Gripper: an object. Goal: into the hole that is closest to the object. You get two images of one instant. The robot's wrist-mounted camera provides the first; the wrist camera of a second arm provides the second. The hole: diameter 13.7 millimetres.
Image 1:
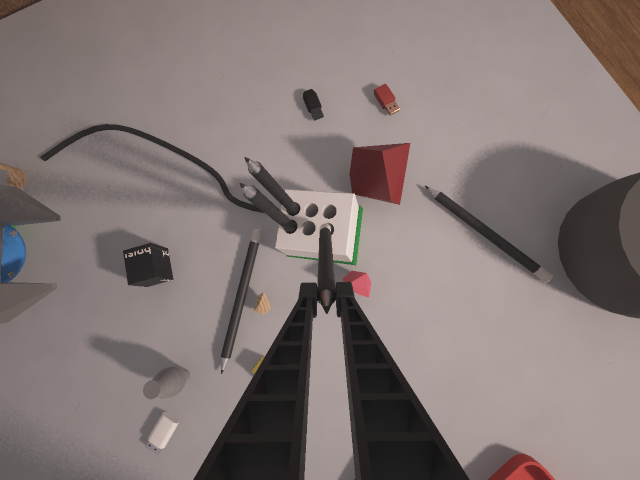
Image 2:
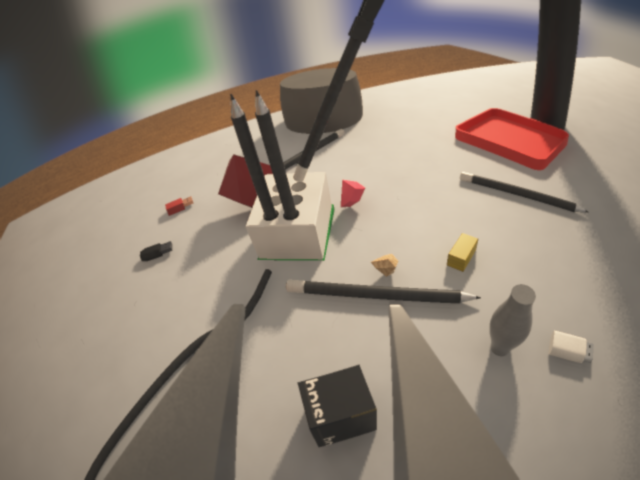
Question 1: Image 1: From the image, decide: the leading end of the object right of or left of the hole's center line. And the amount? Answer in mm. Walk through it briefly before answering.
Leading end at (325, 228), hole at (326, 229)
Gap along the axis ≈ 7.7 mm
Pushed straight in, it lands at (326, 230)
Its miss has a component of 0.0 px right
Scale that way ≈ 1.09 px/mm
Offset = 0.0 / 1.09 = 0.0 mm
So: 0.0 mm

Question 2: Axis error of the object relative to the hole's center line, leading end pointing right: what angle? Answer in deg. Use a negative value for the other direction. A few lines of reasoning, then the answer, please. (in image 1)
Leading end at (325, 228)
50 mm back along its center line: (325, 246)
If it were straight, that would be at (312, 212)
The difference has a component of 11.2 px right
At about 1.33 px/mm, that's 11.2 / 1.33 = 8.4 mm
Its tail end leans asin(8.4 / 50) = 10° that way, so its leading end points left
So: -10

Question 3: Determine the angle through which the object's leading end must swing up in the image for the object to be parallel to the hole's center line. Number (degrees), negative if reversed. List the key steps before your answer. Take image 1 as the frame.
Leading end at (325, 228)
50 mm back along its center line: (325, 246)
If it were straight, that would be at (312, 212)
The difference has a component of 32.4 px down in the image
At about 1.31 px/mm, that's 32.4 / 1.31 = 24.7 mm
Its tail end leans asin(24.7 / 50) = 30° that way, so its leading end points up in the image
So: -30

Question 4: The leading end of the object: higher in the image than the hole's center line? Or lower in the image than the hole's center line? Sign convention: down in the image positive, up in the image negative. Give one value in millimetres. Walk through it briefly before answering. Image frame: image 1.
Leading end at (325, 228), hole at (326, 229)
Gap along the axis ≈ 7.7 mm
Pushed straight in, it lands at (326, 230)
Its miss has a component of 0.8 px down in the image
Scale that way ≈ 1.07 px/mm
Offset = 0.8 / 1.07 = 0.7 mm
So: 0.7
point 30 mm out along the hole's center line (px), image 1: (319, 221)
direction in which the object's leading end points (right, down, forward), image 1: [0.01, -0.30, 0.96]
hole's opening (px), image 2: (298, 186)
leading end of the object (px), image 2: (297, 179)
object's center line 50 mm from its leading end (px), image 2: (318, 127)
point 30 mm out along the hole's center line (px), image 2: (291, 158)
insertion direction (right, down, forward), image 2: [0.15, 0.67, 0.73]
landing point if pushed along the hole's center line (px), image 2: (299, 186)

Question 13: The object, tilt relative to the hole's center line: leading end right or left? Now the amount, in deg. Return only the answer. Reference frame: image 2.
left, 31°
